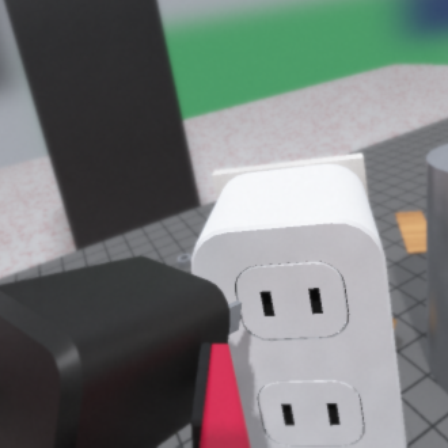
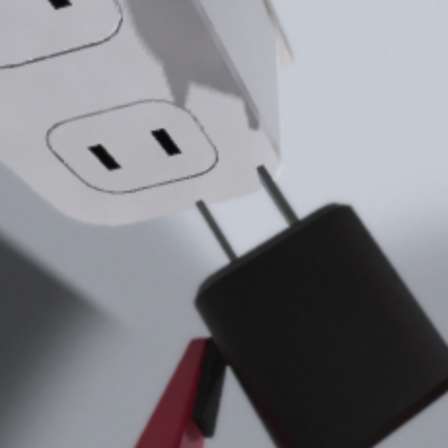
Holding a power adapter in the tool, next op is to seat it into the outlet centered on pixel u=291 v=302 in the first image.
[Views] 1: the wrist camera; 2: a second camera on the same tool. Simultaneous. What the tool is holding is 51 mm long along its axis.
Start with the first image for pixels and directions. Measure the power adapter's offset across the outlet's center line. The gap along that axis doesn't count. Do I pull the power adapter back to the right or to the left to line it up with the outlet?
right
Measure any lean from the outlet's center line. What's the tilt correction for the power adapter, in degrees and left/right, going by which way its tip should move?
29° left
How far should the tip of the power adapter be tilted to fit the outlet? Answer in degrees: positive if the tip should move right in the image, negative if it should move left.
-29°
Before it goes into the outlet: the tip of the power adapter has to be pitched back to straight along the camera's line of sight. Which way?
Toward the lens
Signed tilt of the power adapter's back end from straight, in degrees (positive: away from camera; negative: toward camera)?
-15°
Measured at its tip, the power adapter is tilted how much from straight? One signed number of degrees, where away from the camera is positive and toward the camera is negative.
+15°
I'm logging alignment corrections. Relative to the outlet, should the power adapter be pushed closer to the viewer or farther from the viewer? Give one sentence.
It should be pushed farther from the viewer.
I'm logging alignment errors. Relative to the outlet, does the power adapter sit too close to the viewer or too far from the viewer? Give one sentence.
It sits too close to the viewer.
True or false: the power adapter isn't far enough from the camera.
True
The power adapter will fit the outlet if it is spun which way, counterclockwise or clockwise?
counterclockwise
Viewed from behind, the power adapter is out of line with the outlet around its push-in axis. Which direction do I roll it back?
Counterclockwise
